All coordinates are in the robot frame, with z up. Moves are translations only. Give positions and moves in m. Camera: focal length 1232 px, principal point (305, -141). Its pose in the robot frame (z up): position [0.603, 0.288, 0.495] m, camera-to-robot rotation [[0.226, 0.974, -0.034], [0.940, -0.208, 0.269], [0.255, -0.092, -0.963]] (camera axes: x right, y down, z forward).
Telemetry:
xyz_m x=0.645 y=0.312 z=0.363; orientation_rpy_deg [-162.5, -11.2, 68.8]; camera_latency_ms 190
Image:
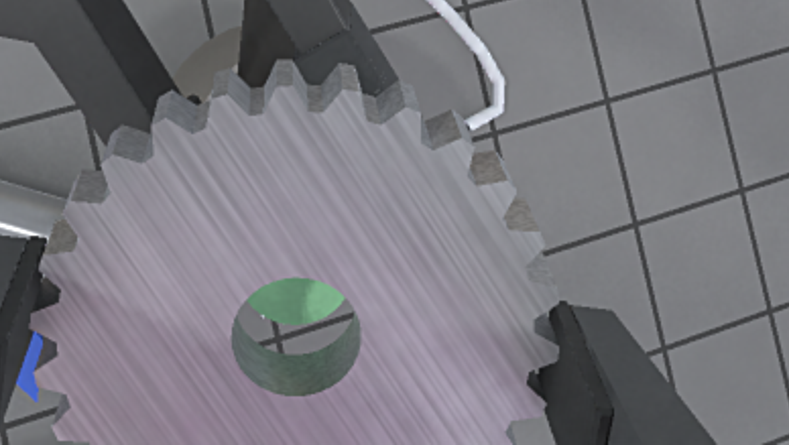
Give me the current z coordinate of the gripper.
0.363
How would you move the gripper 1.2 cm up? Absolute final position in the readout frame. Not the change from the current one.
x=0.645 y=0.312 z=0.375
